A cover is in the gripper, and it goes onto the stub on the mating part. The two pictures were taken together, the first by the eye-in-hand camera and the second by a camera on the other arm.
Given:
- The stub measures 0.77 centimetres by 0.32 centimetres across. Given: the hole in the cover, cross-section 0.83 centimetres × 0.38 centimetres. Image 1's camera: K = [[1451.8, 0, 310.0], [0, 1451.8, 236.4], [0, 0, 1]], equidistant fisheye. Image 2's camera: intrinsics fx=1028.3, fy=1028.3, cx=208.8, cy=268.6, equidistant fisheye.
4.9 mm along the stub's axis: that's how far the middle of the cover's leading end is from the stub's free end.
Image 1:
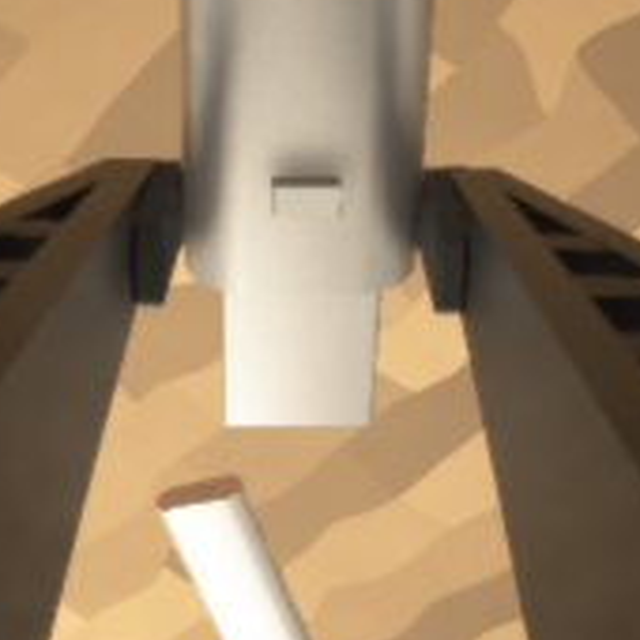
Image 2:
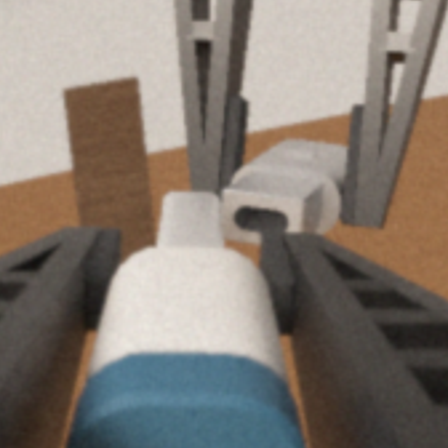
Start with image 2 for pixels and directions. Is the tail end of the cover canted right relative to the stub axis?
Yes

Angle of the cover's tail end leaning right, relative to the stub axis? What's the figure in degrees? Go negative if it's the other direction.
+18

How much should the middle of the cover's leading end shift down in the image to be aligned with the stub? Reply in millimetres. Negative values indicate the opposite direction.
-4

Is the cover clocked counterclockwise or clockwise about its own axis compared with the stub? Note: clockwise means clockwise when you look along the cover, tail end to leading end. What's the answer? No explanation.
Counterclockwise

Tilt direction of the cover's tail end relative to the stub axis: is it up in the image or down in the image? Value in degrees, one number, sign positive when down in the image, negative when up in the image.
-1
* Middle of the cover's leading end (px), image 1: [296, 398]
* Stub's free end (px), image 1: [198, 493]
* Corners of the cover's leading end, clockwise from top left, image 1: [222, 370], [366, 370], [373, 428], [221, 428]
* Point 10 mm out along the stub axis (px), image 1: [157, 402]
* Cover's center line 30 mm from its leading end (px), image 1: [305, 66]
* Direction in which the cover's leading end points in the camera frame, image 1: [-0.03, 0.84, 0.53]
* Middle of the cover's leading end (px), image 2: [261, 220]
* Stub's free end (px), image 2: [191, 203]
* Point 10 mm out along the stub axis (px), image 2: [192, 189]
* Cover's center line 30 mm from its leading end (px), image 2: [306, 180]
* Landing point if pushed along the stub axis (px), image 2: [263, 228]
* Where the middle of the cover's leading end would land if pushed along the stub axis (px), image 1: [313, 443]
